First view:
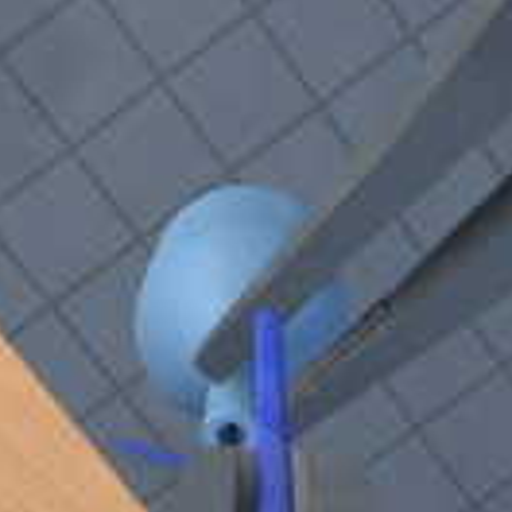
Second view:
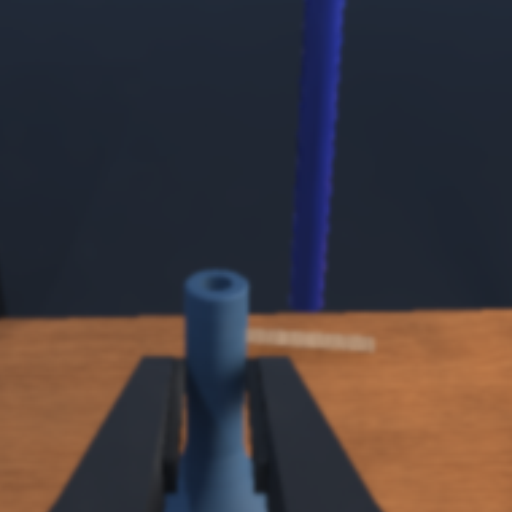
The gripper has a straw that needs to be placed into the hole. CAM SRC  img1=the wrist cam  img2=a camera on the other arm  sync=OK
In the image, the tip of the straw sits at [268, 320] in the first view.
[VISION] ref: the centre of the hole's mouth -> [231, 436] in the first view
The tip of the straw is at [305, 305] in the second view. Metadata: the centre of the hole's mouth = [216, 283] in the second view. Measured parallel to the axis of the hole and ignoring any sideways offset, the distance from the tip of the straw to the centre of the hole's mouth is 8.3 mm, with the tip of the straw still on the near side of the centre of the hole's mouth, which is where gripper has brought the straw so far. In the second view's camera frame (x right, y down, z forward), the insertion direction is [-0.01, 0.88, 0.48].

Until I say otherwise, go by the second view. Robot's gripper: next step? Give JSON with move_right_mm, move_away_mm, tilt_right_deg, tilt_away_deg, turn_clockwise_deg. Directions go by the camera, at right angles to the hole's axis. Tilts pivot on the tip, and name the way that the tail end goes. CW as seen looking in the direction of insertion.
{"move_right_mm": -12.7, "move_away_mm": 21.0, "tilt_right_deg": 1, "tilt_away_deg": 1, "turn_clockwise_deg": 0}
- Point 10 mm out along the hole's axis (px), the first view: [229, 461]
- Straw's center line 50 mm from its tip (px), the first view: [272, 449]
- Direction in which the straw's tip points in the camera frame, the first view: [-0.01, -0.33, 0.95]
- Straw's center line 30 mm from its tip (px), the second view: [319, 69]
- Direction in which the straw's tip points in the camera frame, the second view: [0.00, 0.87, 0.48]
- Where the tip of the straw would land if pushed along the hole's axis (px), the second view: [301, 359]
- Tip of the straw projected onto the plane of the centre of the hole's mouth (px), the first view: [269, 305]

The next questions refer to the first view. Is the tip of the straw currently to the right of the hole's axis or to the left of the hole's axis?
Right

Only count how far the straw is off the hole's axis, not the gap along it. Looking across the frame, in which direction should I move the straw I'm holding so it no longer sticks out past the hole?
To the left.
